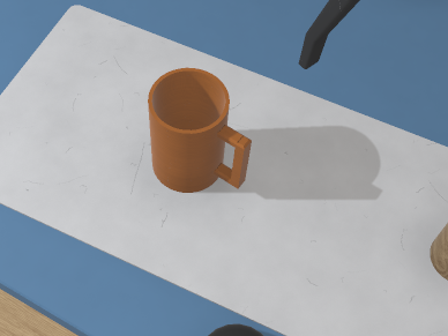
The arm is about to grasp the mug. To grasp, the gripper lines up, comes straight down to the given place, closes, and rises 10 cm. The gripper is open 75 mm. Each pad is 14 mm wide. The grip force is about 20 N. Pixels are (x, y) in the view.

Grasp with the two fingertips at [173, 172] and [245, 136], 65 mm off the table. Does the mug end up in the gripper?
Yes
